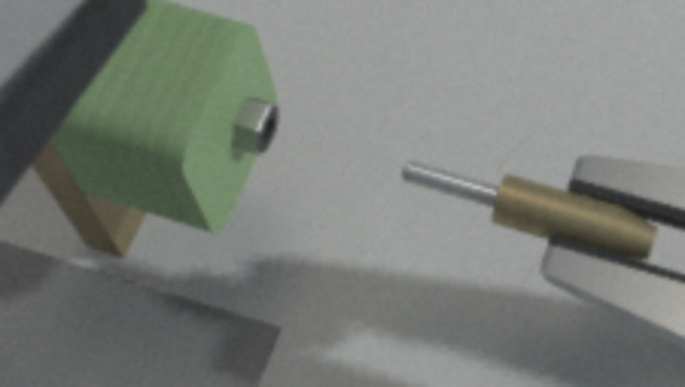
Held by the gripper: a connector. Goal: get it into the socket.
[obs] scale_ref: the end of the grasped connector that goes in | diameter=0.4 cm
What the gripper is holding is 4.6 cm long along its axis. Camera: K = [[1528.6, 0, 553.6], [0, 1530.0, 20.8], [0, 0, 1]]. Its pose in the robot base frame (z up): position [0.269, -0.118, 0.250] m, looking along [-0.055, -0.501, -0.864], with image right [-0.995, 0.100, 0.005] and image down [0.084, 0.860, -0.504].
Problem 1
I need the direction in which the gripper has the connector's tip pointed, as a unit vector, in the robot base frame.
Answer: [0.92, -0.40, 0.00]
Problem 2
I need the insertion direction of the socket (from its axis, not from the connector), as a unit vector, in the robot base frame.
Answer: [0.92, -0.40, 0.00]
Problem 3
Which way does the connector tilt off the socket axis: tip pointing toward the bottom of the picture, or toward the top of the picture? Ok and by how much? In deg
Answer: 0.0°
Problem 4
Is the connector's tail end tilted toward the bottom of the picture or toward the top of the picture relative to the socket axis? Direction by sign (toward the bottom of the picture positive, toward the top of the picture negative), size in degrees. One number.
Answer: 0.0
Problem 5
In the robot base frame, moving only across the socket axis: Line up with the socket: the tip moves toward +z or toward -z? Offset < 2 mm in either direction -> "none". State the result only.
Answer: none
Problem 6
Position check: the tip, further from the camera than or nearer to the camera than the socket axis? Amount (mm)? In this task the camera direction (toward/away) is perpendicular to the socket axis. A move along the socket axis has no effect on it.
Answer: 0.1 mm further
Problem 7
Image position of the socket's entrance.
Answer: [268, 129]
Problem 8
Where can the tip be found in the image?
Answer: [404, 169]
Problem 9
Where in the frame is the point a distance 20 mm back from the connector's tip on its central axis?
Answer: [510, 201]
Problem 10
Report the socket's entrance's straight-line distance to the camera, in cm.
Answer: 28.3 cm
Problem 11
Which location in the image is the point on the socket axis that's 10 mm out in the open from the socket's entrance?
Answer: [319, 145]
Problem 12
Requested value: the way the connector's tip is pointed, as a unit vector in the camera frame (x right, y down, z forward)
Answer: [-0.95, -0.27, 0.15]
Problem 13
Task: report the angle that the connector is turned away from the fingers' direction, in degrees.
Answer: 0.0
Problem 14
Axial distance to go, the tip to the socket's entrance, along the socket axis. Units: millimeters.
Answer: 26.2 mm
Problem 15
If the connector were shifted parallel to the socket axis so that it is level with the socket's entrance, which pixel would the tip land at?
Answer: [268, 129]
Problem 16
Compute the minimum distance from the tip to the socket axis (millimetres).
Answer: 0.2
